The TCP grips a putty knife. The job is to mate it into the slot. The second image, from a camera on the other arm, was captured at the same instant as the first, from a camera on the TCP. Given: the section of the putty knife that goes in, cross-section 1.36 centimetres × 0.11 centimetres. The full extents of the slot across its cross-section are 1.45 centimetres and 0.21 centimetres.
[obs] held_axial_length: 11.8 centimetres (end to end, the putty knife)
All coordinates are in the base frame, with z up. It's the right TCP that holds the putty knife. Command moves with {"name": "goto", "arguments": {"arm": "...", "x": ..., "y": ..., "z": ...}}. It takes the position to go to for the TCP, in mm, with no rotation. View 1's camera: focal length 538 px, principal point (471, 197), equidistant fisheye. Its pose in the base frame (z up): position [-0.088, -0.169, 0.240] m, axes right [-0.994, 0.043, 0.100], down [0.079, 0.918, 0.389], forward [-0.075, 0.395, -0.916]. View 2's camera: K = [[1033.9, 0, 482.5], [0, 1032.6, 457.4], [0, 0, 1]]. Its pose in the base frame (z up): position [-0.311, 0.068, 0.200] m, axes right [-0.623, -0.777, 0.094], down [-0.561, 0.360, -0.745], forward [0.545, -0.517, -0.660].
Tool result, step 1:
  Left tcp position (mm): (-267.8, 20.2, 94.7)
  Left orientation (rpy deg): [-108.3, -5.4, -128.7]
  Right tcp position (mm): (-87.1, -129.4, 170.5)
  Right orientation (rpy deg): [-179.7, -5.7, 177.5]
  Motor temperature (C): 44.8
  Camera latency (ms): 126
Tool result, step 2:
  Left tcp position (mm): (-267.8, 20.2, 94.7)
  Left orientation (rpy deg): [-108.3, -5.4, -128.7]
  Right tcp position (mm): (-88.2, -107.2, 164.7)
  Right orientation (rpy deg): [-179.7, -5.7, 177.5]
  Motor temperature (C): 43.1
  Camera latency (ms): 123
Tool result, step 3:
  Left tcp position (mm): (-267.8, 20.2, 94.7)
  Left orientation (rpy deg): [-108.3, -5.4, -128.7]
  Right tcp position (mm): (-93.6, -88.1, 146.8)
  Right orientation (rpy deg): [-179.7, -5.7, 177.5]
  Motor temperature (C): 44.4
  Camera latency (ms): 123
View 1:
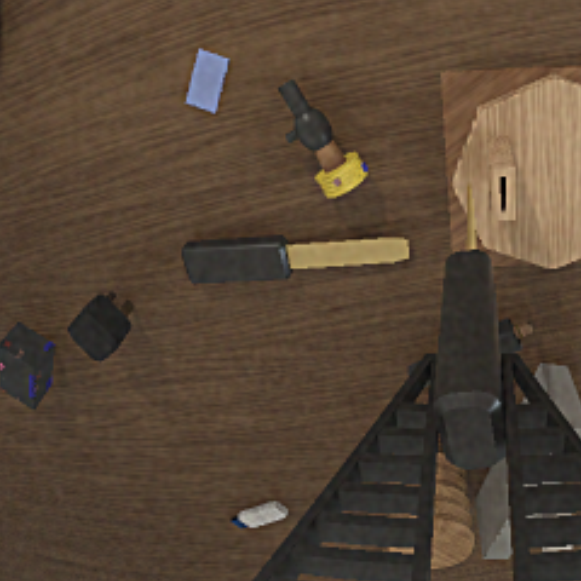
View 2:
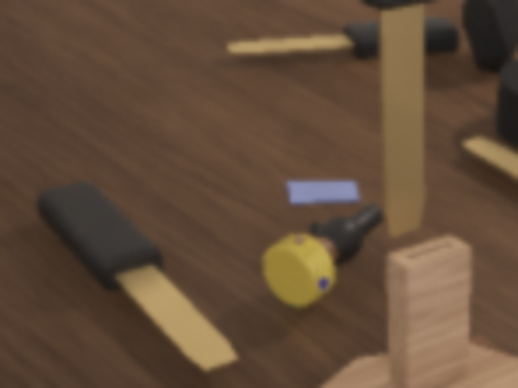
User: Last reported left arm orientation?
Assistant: [-108.3, -5.4, -128.7]
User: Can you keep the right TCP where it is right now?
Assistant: {"name": "goto", "arguments": {"arm": "right", "x": -93.6, "y": -88.1, "z": 146.8}}
